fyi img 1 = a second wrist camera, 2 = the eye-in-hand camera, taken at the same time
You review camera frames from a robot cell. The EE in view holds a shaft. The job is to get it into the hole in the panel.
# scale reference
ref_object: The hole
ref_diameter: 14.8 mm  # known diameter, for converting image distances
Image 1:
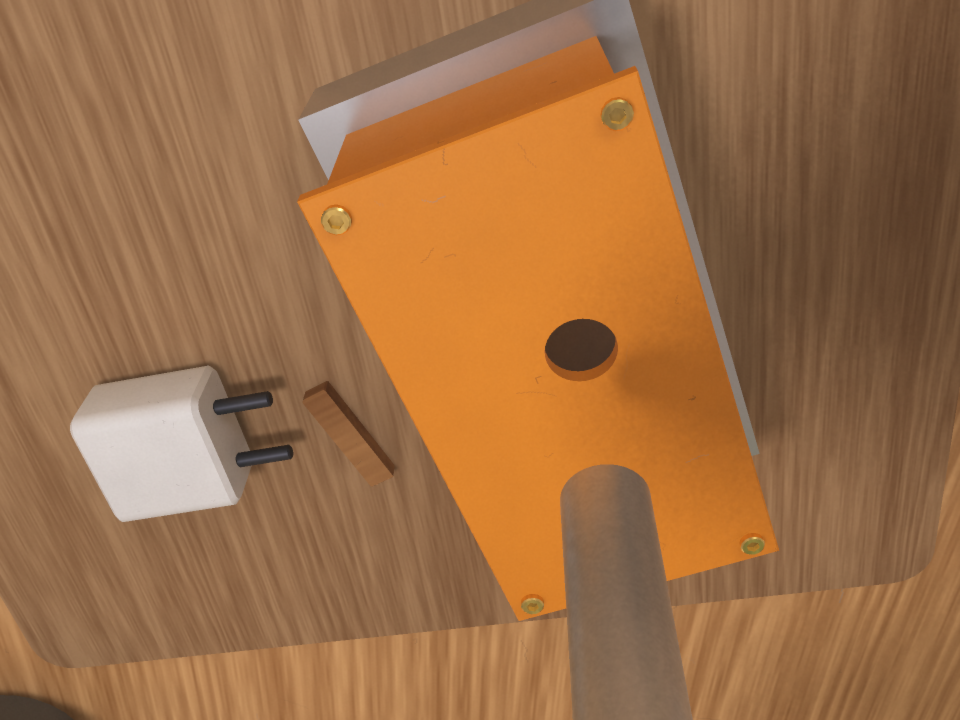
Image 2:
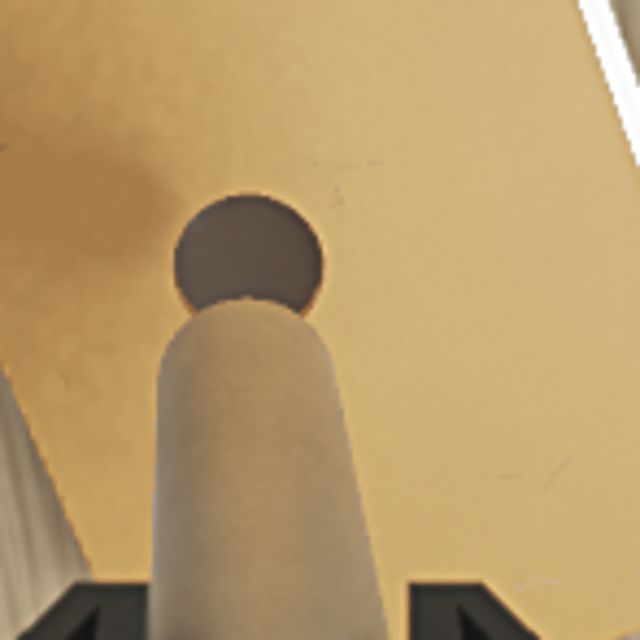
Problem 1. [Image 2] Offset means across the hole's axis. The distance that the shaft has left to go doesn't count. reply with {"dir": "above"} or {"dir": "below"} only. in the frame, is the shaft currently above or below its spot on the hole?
{"dir": "above"}
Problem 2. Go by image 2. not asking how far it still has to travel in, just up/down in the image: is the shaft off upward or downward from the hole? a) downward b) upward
b
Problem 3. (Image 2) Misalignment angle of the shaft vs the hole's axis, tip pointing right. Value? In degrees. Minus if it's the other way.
-2.0
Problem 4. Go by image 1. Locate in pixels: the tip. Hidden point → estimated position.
(604,493)
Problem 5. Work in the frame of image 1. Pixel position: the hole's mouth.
(581,350)
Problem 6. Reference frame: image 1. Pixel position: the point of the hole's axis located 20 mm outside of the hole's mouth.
(591,407)
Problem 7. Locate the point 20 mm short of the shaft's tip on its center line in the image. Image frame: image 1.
(615,584)
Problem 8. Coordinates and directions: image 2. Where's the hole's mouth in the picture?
(248,268)
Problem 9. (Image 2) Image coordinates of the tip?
(246,380)
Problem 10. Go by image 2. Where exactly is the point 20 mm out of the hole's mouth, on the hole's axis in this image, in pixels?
(246,319)
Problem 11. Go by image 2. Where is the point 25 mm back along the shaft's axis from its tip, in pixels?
(254,473)
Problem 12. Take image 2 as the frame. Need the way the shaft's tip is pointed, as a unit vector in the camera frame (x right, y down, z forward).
[-0.04, -0.26, 0.97]
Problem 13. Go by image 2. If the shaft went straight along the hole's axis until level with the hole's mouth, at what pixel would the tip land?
(251,260)
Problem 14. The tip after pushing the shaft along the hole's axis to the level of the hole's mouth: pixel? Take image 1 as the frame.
(579,354)
